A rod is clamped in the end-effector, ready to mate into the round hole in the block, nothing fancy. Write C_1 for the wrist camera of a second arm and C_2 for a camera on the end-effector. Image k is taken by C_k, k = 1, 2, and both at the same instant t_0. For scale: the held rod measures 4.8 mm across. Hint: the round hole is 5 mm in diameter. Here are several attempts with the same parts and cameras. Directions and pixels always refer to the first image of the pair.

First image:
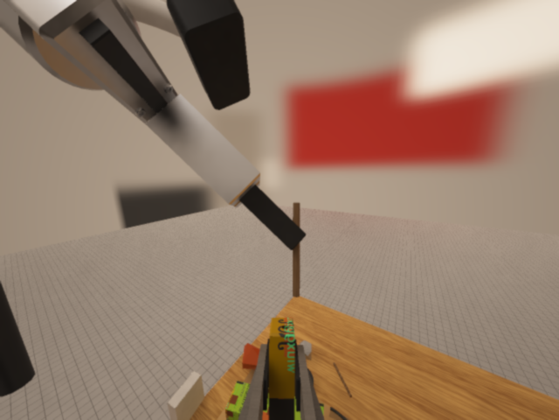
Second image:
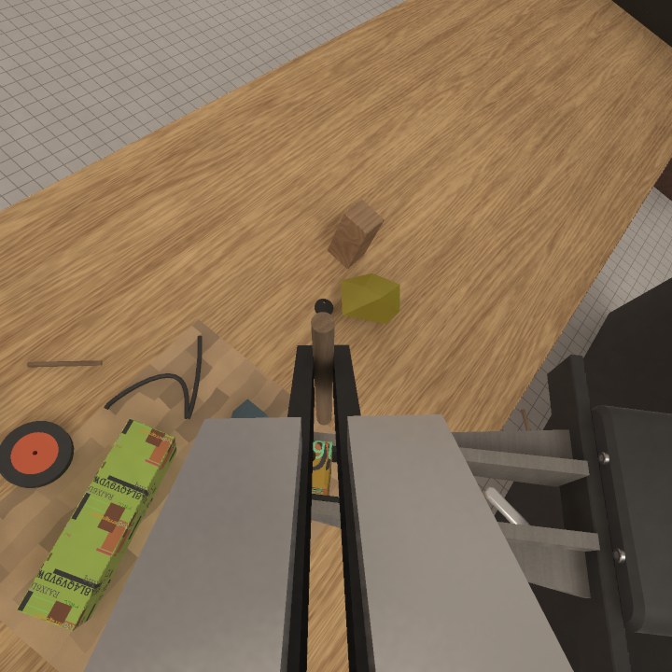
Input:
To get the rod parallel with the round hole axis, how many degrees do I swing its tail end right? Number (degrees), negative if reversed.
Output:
0
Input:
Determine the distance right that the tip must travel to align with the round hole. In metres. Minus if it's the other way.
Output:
-0.007

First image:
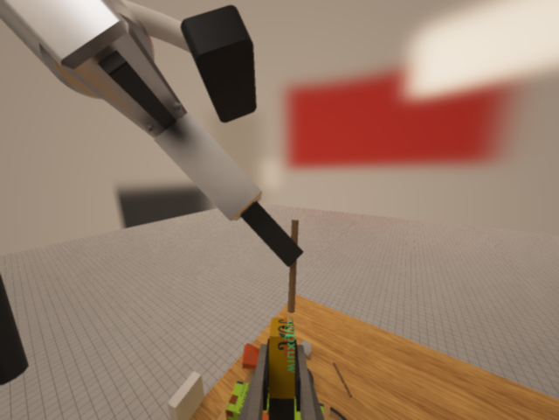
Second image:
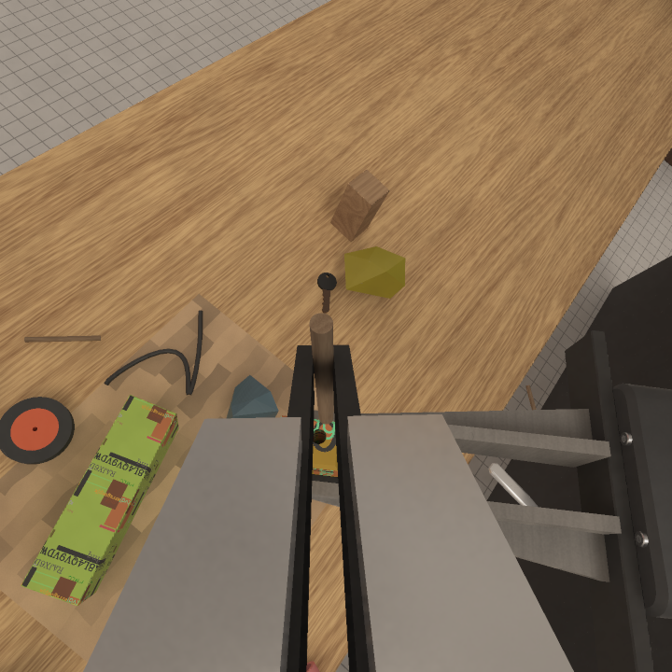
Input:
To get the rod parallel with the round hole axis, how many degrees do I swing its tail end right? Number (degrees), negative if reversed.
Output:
-2
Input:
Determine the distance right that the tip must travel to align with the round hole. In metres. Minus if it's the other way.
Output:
-0.004

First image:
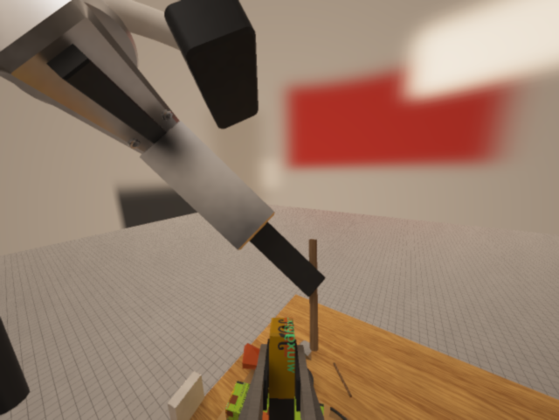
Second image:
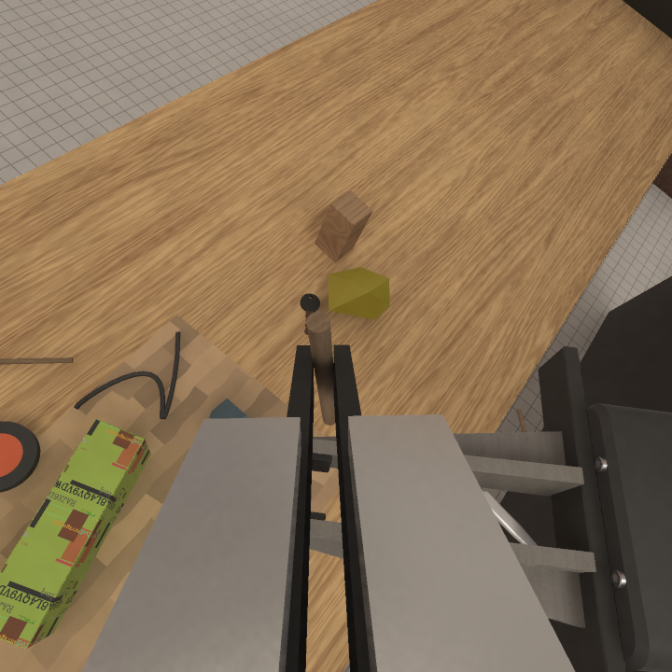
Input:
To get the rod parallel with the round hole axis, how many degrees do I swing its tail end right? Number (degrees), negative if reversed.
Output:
0
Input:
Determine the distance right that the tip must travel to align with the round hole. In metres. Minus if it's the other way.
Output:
-0.018

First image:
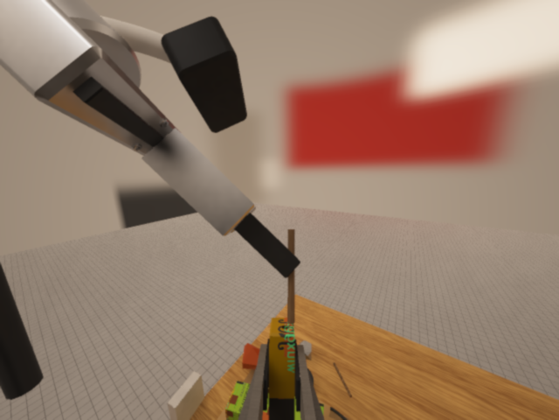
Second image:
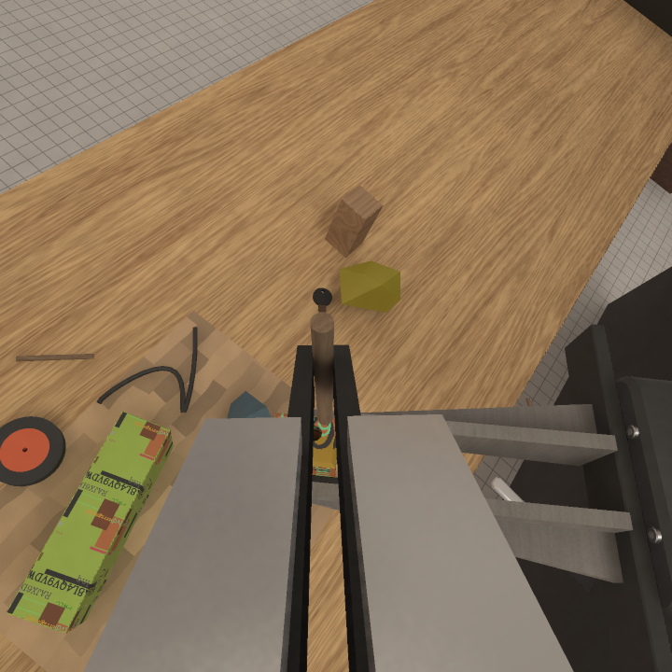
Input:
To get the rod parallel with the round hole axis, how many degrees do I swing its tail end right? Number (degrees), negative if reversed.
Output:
0
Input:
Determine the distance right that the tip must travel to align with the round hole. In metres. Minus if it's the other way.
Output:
-0.004
